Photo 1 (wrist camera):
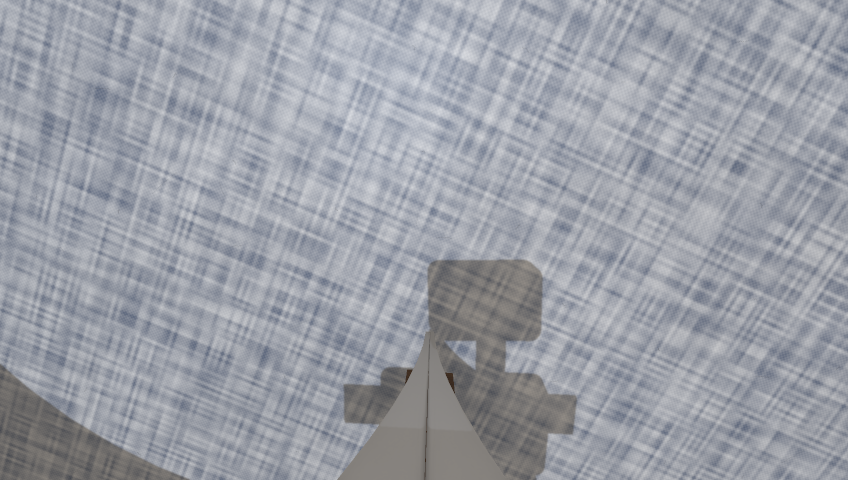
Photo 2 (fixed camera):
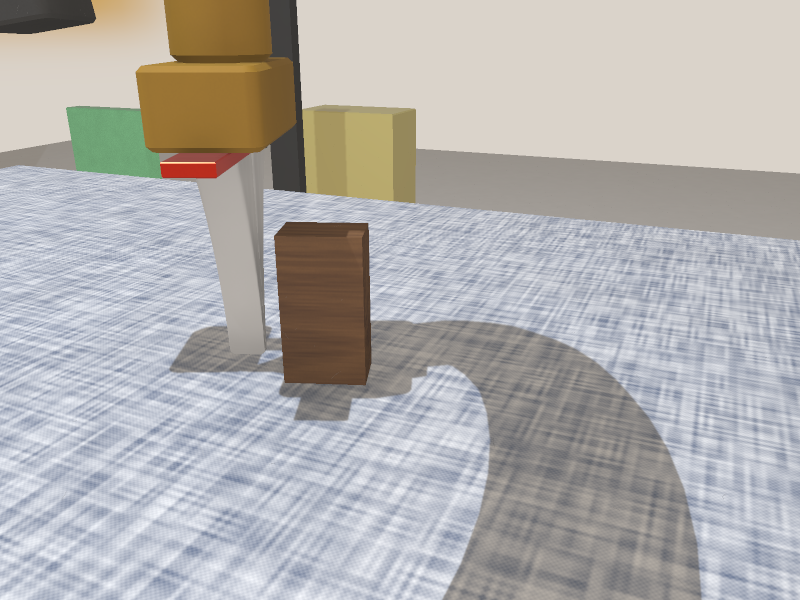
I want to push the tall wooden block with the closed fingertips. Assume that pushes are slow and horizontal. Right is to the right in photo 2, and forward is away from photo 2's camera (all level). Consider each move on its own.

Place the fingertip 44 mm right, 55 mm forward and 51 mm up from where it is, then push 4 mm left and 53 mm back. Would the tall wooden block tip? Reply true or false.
true

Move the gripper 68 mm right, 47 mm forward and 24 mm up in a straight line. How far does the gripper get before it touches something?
About 15 mm

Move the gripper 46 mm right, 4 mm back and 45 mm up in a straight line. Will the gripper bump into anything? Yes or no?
Yes
